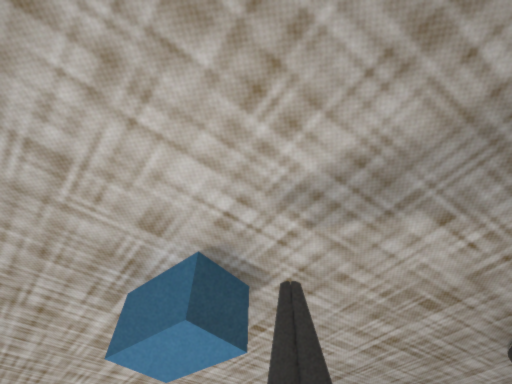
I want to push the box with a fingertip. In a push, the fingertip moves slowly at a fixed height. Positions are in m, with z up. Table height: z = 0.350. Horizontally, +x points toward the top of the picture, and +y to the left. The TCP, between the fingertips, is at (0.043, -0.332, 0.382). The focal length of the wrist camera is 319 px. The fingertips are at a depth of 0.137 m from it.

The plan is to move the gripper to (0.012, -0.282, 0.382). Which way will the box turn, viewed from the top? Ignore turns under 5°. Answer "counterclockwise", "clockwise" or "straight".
counterclockwise
